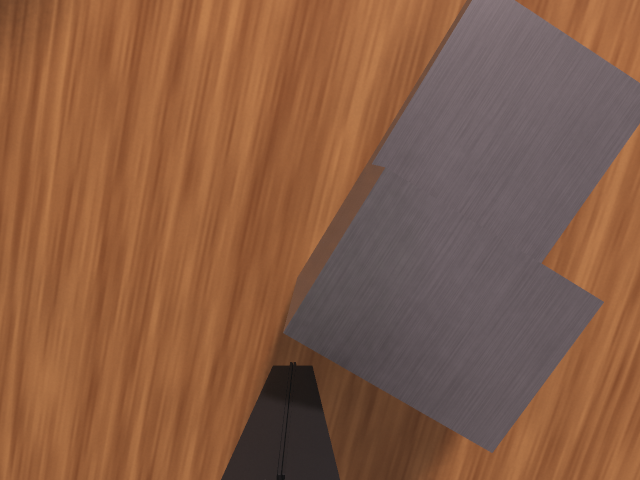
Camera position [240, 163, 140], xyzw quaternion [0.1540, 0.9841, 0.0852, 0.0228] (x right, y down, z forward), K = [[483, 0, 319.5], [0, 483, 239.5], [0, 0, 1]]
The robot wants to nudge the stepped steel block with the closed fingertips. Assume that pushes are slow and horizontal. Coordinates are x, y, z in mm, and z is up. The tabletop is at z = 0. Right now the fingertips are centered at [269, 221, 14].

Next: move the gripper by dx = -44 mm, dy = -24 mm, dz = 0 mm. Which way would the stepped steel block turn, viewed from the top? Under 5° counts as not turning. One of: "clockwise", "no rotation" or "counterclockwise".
no rotation

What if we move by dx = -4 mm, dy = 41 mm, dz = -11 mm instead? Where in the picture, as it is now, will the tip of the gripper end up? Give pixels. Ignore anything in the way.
[348, 479]

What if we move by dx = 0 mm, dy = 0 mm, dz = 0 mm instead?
[293, 386]

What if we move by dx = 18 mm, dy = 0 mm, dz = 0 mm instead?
[233, 403]

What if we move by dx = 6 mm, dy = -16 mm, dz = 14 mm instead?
[245, 363]

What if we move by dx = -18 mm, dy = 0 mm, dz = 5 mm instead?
[355, 375]
